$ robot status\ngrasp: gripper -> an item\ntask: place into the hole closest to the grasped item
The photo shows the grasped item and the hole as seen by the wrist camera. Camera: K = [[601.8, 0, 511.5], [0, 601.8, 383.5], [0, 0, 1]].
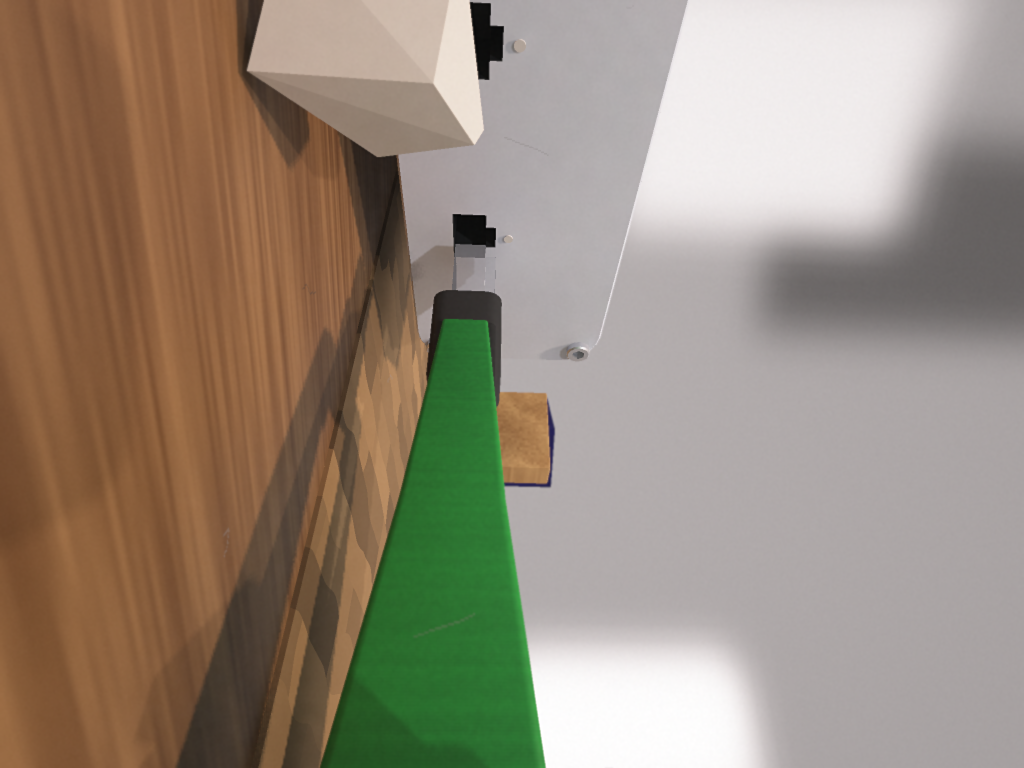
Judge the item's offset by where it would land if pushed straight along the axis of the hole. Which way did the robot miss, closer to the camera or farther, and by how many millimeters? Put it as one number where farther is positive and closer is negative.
+4 mm
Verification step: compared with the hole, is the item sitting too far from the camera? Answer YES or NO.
YES
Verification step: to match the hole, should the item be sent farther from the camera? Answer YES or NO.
NO
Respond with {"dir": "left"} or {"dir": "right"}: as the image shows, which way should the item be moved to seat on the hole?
{"dir": "left"}
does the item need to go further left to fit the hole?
yes
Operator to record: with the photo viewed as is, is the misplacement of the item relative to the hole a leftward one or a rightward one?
Rightward
